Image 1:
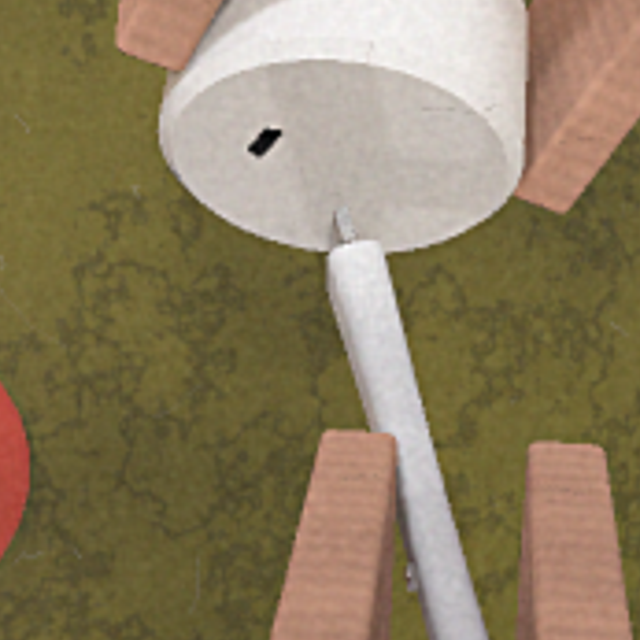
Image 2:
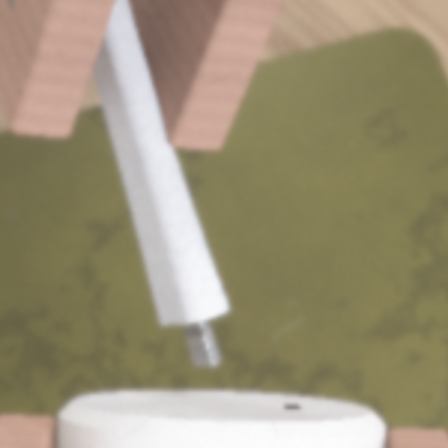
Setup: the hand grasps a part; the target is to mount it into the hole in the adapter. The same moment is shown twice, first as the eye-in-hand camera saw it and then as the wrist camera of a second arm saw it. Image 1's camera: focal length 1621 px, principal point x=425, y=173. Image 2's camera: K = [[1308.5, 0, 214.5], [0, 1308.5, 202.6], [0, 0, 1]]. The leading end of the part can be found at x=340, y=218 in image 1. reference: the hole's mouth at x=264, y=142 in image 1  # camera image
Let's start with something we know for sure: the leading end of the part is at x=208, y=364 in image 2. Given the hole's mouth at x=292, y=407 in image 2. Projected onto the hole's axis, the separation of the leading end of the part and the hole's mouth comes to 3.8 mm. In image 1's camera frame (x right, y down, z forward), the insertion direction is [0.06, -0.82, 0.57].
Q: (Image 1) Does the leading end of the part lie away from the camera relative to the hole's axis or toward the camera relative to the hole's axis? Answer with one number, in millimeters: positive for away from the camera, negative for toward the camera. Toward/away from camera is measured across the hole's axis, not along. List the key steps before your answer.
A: Image 1: tip at x=340, y=218, hole at x=264, y=142
Image 2: tip at x=208, y=364, hole at x=292, y=407
Let g be the gap along the axis, d the offset away from image 1's camera, and s the offset to the right in image 1
s ≈ 7.3 mm
In image 1 it looks 5.6 mm out along the axis: 0.82 g + 0.57 d - 0.02 s = 5.6
In image 2 it looks 3.9 mm out along the axis: 0.99 g + 0.09 d - 0.04 s = 3.9
Solving: g = 3.8 mm, d = 4.6 mm
Answer: +4.6
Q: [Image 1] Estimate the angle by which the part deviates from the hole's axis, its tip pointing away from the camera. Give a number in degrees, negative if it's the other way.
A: -3
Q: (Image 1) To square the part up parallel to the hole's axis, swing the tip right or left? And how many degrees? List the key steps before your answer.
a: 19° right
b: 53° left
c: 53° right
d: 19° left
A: Tip at x=340, y=218
30 mm back along its center line: x=431, y=544
If it were straight, that would be at x=304, y=545
The difference has a component of 127.2 px right
At about 12.85 px/mm, that's 127.2 / 12.85 = 9.9 mm
Its tail end leans asin(9.9 / 30) = 19° that way, so its tip points left
Answer: a
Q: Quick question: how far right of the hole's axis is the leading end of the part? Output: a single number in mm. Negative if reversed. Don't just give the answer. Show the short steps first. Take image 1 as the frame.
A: Tip at x=340, y=218, hole at x=264, y=142
Gap along the axis ≈ 3.8 mm
Pushed straight in, it lands at x=344, y=181
Its miss has a component of 84.3 px right
Scale that way ≈ 11.49 px/mm
Offset = 84.3 / 11.49 = 7.3 mm
Answer: +7.3
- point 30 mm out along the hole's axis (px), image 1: x=217, y=464
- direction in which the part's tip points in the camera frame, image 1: [-0.26, -0.84, 0.47]
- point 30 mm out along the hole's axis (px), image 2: x=302, y=107
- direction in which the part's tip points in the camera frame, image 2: [0.29, 0.96, 0.03]
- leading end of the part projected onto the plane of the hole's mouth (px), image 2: x=207, y=402
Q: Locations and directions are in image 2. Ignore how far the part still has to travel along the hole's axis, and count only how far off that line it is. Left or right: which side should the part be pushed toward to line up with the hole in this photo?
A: right
